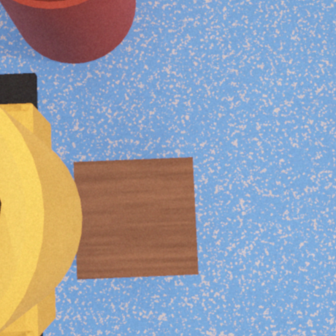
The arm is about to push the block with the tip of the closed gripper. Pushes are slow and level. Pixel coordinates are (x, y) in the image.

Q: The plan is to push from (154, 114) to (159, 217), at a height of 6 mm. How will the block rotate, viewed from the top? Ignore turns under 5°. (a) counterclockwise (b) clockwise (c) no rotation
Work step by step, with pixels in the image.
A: In the image, it goes mostly down.
The center of mass is at (136, 218).
The push's line passes right of the center of mass.
Pushing down, right of the center of mass, turns it clockwise.
Answer: b
